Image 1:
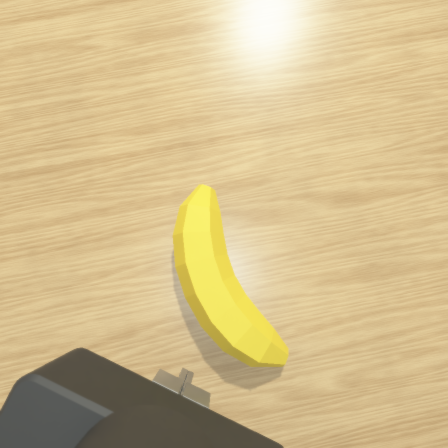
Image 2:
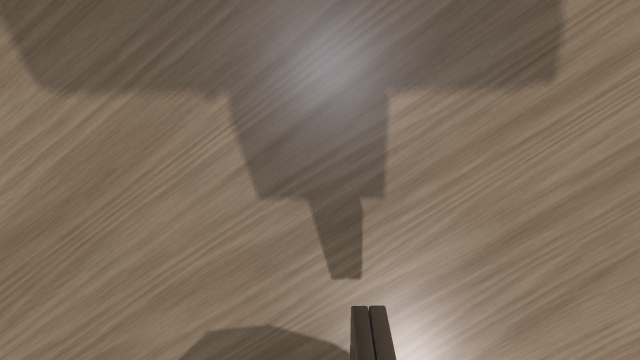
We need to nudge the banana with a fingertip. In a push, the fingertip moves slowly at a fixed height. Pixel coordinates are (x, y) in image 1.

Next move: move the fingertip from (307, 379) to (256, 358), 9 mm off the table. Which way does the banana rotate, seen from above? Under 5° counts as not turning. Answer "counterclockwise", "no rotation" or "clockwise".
clockwise
